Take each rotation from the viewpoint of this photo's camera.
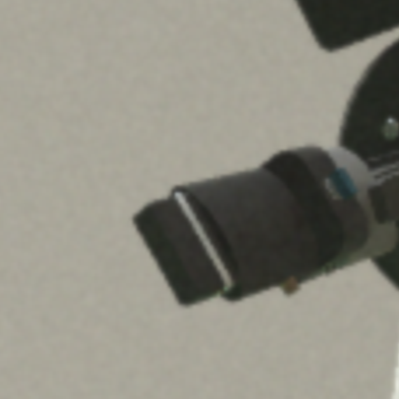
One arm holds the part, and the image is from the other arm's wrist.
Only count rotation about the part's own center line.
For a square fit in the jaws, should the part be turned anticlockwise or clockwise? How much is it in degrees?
18° clockwise

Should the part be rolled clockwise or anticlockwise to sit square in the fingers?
Clockwise
